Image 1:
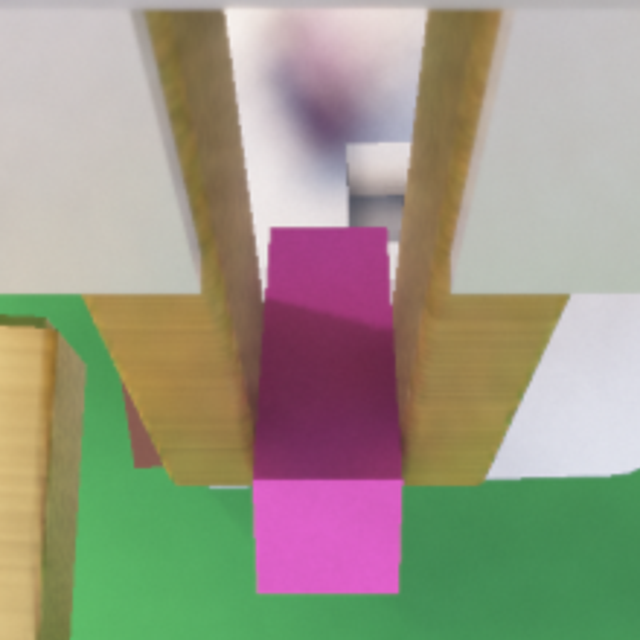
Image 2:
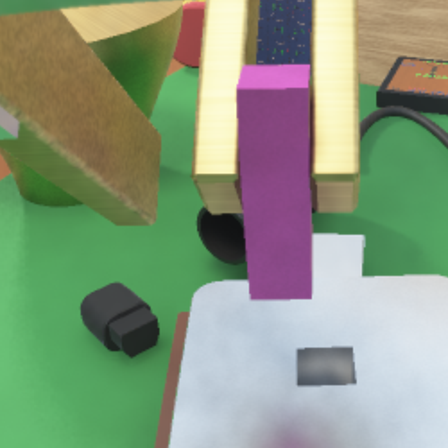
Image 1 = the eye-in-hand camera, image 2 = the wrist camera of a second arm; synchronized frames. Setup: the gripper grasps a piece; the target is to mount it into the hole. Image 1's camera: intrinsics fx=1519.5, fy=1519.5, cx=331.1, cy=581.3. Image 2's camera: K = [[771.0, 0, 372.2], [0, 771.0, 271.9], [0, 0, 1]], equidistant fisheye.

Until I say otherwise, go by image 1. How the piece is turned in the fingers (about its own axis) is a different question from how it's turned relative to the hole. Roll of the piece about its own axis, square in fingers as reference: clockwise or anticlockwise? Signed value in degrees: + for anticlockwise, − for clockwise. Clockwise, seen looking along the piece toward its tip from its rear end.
0
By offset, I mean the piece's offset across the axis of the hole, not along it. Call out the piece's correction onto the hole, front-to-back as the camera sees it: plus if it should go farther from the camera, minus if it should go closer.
+1.6 mm
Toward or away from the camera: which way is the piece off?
Toward the camera
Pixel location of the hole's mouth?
[401, 193]
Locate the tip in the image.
[328, 279]
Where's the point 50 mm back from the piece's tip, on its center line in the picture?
[327, 529]
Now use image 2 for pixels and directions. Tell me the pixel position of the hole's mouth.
[325, 365]
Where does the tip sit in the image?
[282, 281]
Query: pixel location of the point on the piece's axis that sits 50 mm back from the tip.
[274, 82]
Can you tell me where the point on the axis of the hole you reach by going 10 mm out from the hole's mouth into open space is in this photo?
[325, 335]
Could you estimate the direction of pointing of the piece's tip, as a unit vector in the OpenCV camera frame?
[-0.02, 0.83, 0.56]
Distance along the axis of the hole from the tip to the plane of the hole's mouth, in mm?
25.7 mm
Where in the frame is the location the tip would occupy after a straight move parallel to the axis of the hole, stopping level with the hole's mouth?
[287, 363]
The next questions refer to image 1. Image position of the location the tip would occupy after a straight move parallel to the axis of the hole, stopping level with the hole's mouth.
[328, 186]
